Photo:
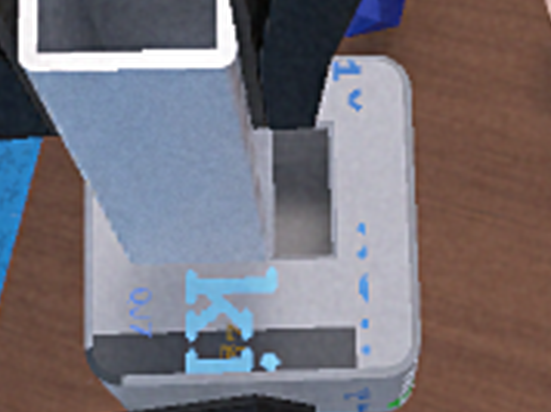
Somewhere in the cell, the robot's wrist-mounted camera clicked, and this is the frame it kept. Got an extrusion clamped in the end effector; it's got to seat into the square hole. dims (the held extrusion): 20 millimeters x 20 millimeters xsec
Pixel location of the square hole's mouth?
[264, 191]

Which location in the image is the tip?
[200, 192]

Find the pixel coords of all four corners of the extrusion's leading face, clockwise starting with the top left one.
[127, 123], [272, 120], [274, 261], [126, 265]

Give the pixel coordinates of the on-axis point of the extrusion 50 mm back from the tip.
[160, 68]

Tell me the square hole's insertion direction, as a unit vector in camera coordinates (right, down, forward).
[-0.01, 0.21, 0.98]

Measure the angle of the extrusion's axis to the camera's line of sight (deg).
16°

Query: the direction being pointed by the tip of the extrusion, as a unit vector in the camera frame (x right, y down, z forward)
[-0.01, 0.21, 0.98]

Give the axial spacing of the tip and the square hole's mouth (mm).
28.9 mm

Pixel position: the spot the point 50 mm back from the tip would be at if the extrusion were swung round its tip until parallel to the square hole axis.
[159, 71]

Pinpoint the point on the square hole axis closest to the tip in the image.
[253, 136]

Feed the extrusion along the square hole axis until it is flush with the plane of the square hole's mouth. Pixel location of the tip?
[216, 241]

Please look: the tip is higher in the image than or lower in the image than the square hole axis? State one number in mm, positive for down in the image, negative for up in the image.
8.0

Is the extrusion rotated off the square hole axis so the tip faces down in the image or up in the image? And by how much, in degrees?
0°

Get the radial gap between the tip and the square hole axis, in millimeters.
10.7 mm
